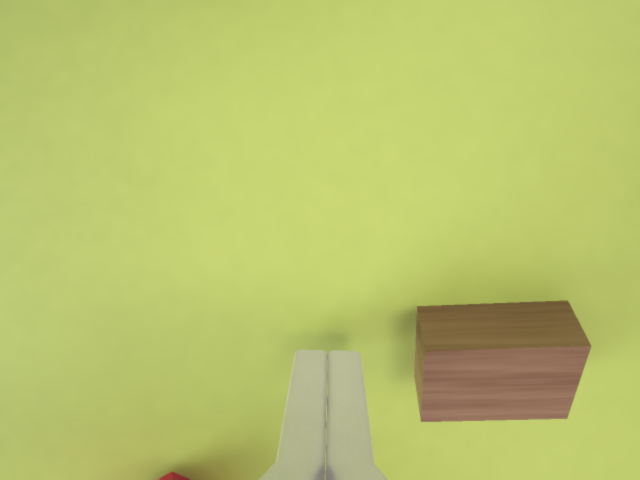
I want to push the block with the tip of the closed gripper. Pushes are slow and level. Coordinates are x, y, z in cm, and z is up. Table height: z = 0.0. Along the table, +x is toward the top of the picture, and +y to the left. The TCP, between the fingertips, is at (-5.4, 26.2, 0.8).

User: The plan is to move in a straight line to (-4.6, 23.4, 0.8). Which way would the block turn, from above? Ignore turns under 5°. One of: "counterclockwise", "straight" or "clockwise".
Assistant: clockwise

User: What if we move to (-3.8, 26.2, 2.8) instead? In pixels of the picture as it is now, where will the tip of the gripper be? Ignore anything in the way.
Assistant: (326, 388)

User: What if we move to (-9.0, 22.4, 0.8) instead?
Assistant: (454, 444)
